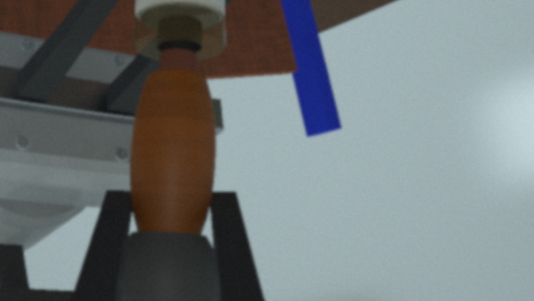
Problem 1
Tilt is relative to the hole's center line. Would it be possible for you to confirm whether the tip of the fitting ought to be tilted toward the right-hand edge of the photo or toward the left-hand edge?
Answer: It ought to be tilted toward the left-hand edge.
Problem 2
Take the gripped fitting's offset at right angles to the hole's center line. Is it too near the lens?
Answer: No
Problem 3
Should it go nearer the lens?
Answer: Yes
